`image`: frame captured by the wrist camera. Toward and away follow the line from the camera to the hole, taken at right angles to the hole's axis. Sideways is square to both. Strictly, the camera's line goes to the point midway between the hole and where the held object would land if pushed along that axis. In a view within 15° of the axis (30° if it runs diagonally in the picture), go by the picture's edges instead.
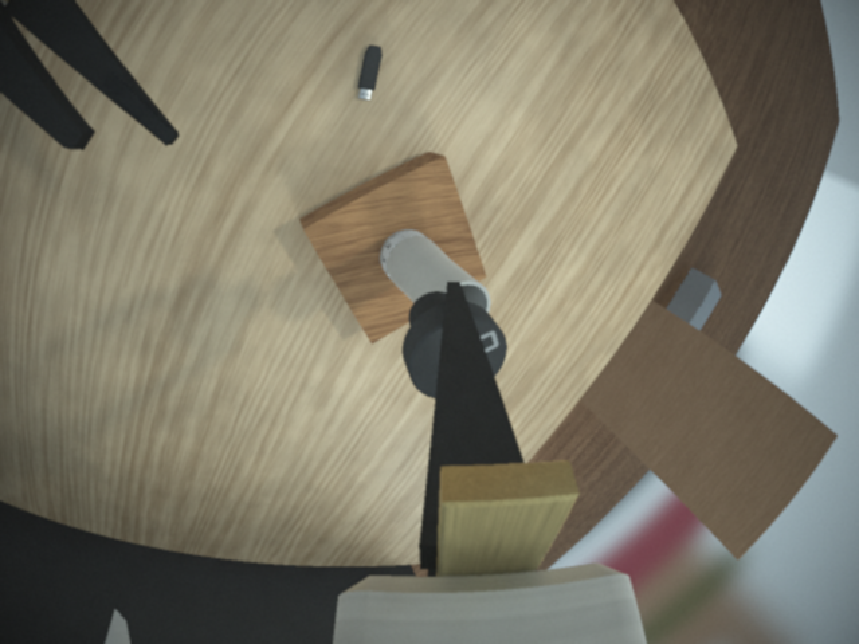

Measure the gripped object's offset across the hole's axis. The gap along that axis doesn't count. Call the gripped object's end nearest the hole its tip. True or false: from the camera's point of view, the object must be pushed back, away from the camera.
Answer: True
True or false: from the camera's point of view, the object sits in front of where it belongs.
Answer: True
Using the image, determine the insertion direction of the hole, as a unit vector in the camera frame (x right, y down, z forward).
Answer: [-0.40, -0.48, 0.78]
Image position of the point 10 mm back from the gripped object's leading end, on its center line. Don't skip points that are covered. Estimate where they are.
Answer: (439, 325)
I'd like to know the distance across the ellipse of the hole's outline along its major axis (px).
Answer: 57 px
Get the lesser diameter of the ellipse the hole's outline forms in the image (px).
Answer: 43 px
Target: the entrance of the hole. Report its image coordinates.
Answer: (462, 311)
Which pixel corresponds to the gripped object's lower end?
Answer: (433, 314)
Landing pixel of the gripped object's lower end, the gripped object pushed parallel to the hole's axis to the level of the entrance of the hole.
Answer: (424, 303)
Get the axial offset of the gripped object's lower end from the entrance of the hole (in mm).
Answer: 11.2 mm
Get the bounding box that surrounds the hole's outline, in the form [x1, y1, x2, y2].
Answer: [436, 284, 487, 335]
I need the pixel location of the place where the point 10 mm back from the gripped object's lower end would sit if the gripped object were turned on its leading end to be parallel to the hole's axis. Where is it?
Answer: (442, 324)
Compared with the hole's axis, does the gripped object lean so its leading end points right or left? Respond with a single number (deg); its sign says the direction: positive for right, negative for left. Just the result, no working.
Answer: +7
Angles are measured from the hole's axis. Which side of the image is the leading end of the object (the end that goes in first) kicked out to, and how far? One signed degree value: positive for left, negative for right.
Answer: -7°
